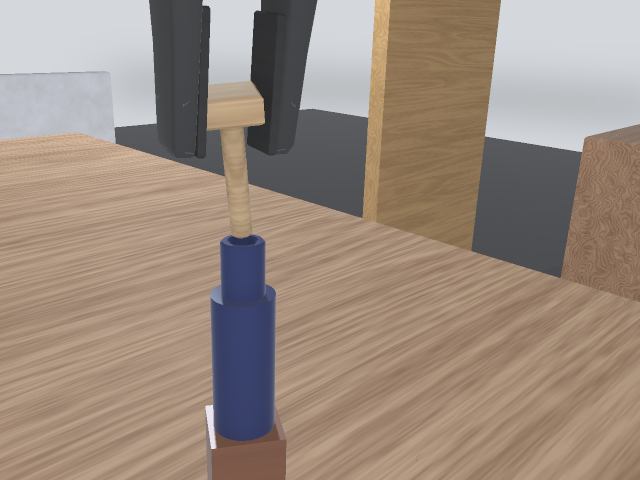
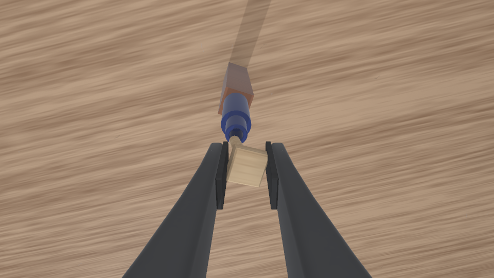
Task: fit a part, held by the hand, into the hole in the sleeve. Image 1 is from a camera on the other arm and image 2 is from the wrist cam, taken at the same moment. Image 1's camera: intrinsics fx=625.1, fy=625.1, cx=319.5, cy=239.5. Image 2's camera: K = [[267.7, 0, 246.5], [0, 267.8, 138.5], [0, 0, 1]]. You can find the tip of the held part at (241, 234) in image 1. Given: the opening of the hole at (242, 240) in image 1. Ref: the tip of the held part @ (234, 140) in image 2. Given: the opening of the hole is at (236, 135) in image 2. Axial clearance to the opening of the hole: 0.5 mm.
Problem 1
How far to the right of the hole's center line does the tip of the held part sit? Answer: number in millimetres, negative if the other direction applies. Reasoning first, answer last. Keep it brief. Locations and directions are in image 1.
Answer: Tip at (241, 234), hole at (242, 240)
Gap along the axis ≈ 0.5 mm
Pushed straight in, it lands at (241, 236)
Its miss has a component of 0.8 px to the left
Scale that way ≈ 5.44 px/mm
Offset = 0.8 / 5.44 = 0.1 mm
Final answer: -0.1
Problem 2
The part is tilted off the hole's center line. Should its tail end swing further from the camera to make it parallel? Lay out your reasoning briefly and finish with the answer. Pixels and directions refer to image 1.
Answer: If it were straight, the part would be seen about 71° from end-on
It's seen about 61° from end-on
Its tail end leans 71 - 61 = 10° nearer to the camera, so its tip points further from the camera
Final answer: yes
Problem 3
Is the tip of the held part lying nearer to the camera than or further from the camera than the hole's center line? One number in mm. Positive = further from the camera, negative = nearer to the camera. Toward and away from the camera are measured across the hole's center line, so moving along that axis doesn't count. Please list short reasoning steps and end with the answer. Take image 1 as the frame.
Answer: Image 1: tip at (241, 234), hole at (242, 240)
Image 2: tip at (234, 140), hole at (236, 135)
Let g be the gap along the axis, d the offset away from image 1's camera, and s the offset to the right in image 1
s ≈ -0.2 mm
In image 1 it looks 1.1 mm out along the axis: 0.94 g + 0.33 d = 1.1
In image 2 it looks 2.0 mm out along the axis: 0.39 g + 0.83 d - 0.4 s = 2.0
Solving: g = 0.4 mm, d = 2.1 mm
Final answer: +2.1
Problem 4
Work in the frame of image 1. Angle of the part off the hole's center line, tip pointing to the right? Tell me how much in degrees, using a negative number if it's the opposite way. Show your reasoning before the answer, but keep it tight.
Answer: Tip at (241, 234)
20 mm back along its center line: (232, 131)
If it were straight, that would be at (241, 126)
The difference has a component of 8.9 px to the left
At about 5.82 px/mm, that's 8.9 / 5.82 = 1.5 mm
Its tail end leans asin(1.5 / 20) = 4° that way, so its tip points to the right
Final answer: +4
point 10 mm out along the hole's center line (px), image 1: (242, 187)
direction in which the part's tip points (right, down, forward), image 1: [0.02, 0.87, 0.49]
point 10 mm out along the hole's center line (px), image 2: (236, 146)
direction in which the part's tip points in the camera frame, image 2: [-0.19, -0.28, 0.94]
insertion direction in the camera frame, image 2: [-0.04, -0.40, 0.91]
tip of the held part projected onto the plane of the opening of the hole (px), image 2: (234, 140)
